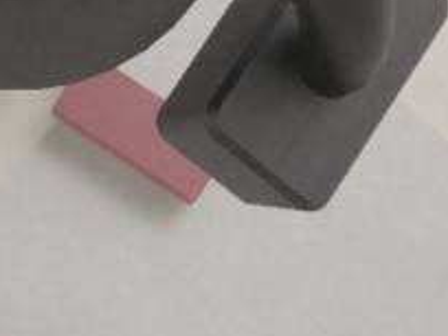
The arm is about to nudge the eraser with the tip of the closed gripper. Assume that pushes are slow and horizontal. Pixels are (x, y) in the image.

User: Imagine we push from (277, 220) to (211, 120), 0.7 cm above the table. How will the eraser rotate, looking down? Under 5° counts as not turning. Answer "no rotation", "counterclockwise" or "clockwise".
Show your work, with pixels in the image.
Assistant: In the image, it goes mostly up.
The center of mass is at (140, 129).
The push's line passes right of the center of mass.
Pushing up, right of the center of mass, turns it counterclockwise.
Answer: counterclockwise
